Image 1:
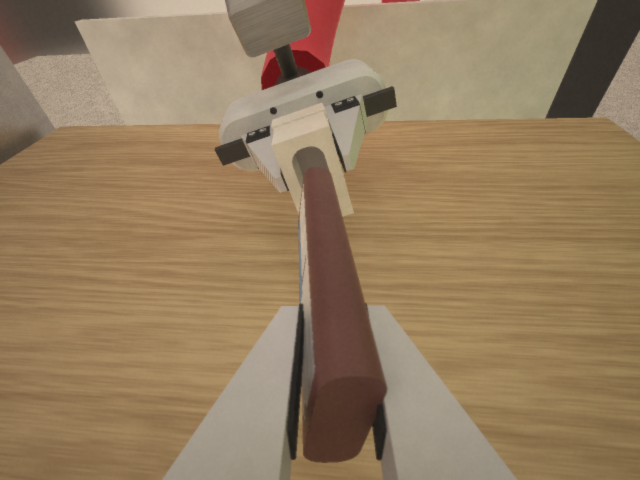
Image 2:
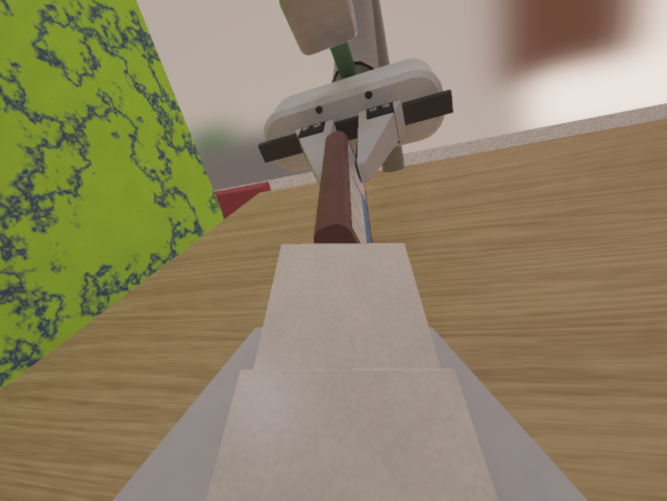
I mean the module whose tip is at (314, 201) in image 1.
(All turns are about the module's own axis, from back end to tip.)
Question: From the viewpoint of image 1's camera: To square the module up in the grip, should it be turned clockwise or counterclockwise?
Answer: counterclockwise
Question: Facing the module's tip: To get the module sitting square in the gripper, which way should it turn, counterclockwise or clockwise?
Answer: clockwise
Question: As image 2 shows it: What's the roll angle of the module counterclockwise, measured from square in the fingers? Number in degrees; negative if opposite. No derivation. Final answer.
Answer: 9.2
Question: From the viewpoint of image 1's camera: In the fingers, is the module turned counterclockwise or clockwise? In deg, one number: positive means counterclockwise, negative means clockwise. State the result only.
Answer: -9.2
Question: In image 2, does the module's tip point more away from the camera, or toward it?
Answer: toward
